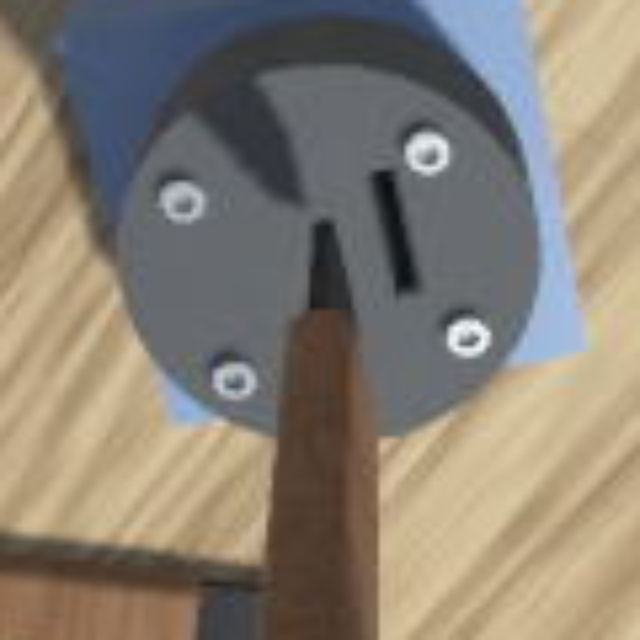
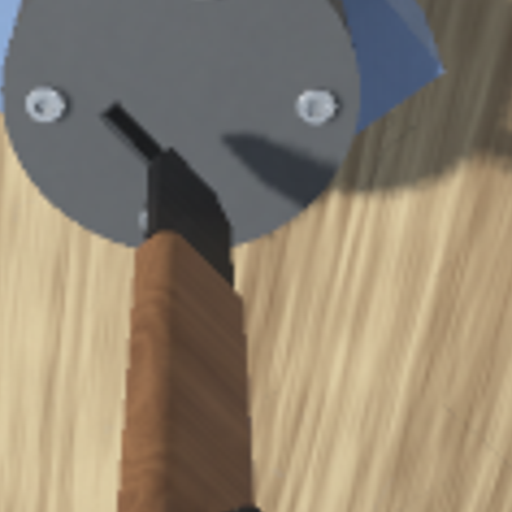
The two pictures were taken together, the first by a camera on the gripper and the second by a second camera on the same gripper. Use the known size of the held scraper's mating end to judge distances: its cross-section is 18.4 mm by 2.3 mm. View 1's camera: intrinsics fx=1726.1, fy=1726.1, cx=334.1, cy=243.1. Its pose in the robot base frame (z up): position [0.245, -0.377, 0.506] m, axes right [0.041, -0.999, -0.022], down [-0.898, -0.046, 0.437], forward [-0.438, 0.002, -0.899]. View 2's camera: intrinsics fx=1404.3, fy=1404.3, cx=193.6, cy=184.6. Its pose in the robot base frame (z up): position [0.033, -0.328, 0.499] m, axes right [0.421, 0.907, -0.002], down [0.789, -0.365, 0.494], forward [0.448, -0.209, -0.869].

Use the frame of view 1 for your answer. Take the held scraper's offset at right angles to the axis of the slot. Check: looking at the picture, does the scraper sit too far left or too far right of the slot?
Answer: Too far left
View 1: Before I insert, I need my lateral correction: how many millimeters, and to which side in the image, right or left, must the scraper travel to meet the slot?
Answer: 8 mm, right
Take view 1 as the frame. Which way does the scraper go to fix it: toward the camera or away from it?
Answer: Away from the camera, 2 mm.
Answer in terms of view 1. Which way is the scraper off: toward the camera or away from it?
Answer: Toward the camera, 2 mm.
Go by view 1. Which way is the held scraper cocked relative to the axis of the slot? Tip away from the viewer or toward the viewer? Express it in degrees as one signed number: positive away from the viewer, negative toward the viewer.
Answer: 0
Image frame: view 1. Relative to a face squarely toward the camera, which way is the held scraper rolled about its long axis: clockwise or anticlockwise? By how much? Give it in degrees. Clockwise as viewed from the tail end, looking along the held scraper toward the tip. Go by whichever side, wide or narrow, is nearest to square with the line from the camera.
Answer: anticlockwise, 15°
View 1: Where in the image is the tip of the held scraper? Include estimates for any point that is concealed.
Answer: (338, 255)
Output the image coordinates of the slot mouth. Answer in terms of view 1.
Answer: (393, 232)
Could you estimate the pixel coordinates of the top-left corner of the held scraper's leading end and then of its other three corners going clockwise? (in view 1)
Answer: (325, 219), (333, 218), (351, 291), (343, 292)
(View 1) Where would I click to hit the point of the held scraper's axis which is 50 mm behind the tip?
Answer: (329, 451)
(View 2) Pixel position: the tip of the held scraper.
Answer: (191, 171)
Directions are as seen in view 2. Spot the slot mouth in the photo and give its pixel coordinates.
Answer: (147, 148)
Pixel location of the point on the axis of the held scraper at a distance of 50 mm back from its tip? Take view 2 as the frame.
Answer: (189, 347)
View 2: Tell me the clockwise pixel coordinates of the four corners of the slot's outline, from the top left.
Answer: (104, 116), (118, 105), (189, 180), (175, 190)
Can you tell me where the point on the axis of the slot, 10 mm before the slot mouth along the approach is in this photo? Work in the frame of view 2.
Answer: (145, 176)
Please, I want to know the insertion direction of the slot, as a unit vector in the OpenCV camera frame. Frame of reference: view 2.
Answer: [0.00, -0.49, 0.87]
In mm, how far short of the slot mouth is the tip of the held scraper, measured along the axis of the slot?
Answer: 12 mm
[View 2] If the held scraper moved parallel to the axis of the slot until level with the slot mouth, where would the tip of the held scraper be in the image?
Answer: (191, 139)
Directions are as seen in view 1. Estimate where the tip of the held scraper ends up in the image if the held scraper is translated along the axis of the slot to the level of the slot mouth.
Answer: (340, 220)
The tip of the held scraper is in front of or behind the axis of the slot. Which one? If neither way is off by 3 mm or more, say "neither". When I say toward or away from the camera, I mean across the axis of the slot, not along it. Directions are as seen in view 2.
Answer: neither
